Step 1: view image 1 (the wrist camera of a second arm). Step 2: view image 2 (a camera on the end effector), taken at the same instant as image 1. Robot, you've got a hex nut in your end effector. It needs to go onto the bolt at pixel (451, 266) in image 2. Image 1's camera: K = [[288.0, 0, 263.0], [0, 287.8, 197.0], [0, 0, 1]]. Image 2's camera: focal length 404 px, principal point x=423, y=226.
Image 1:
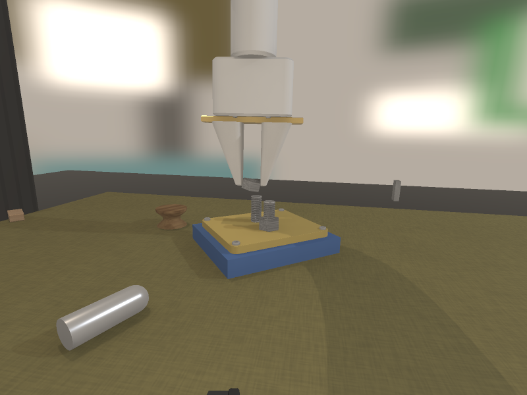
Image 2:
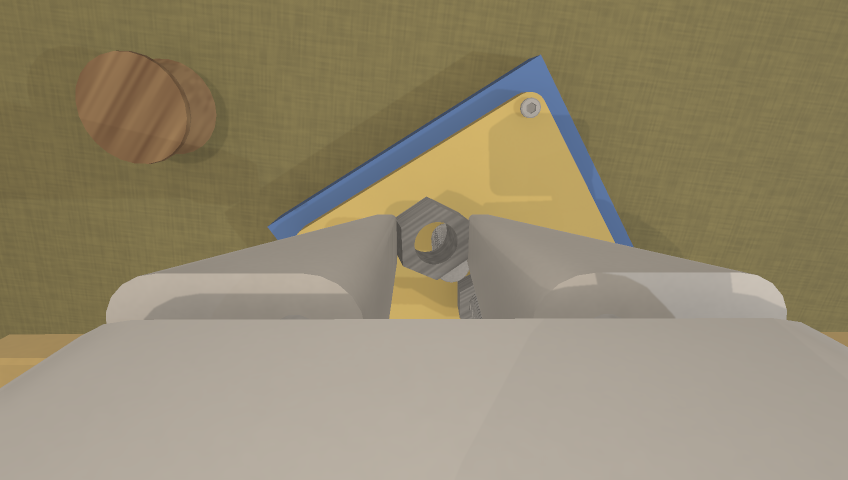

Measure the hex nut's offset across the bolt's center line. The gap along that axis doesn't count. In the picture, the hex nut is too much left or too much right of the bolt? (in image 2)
Too much left

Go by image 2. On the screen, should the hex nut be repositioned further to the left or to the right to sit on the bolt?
It should be repositioned further to the right.

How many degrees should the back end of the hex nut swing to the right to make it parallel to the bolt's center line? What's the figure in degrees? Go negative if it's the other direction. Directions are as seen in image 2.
-14

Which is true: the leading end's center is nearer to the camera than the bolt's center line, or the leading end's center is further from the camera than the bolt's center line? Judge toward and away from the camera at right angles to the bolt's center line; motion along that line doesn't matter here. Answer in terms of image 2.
Nearer

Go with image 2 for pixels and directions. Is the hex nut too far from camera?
No
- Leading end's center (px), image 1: x=250, y=189
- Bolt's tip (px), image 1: x=256, y=195
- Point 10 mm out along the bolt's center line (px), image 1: x=256, y=186
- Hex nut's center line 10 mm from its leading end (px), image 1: x=252, y=180
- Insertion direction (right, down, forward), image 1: [-0.02, 0.98, 0.22]
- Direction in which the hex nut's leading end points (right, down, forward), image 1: [-0.26, 0.94, 0.21]
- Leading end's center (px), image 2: x=427, y=232
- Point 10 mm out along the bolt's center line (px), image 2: x=454, y=279
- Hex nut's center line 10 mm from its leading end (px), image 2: x=436, y=243
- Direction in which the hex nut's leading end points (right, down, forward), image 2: [-0.24, -0.29, 0.93]
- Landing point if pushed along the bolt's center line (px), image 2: x=426, y=227
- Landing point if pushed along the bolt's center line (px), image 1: x=250, y=193

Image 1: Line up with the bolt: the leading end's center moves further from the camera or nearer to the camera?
Nearer

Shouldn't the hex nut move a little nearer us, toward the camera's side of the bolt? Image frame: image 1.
Yes

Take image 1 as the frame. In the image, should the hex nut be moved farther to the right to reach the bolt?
Yes

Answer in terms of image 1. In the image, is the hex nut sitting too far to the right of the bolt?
No
